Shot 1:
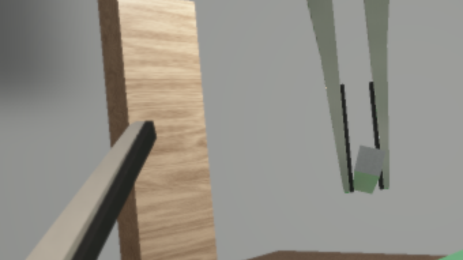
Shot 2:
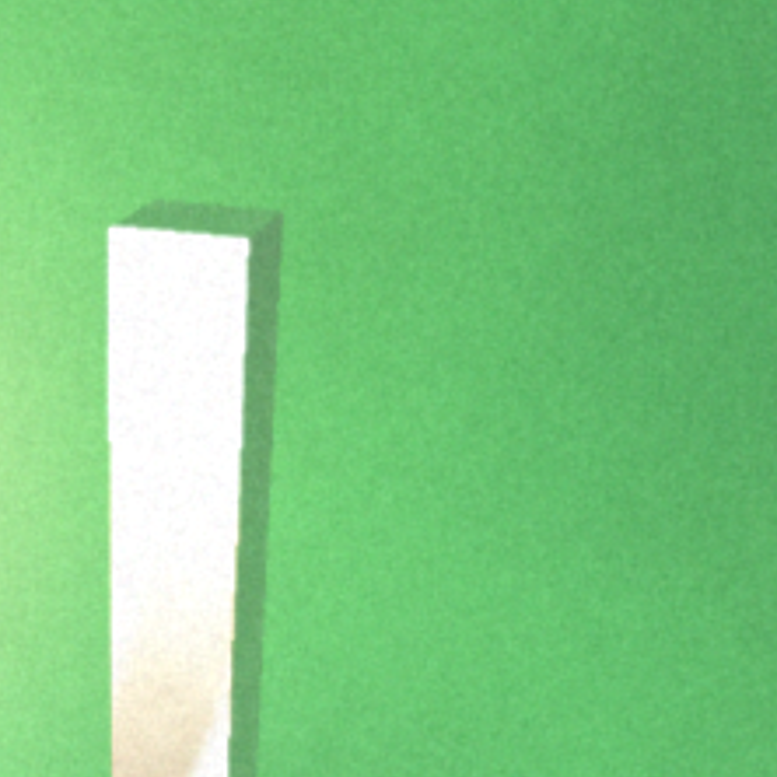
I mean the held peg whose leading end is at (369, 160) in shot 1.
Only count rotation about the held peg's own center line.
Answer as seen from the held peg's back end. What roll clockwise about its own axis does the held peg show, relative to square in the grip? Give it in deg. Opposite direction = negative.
-18.4
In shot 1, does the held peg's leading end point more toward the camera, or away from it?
Toward
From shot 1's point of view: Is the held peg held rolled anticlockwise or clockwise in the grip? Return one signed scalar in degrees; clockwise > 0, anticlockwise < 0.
+18.4
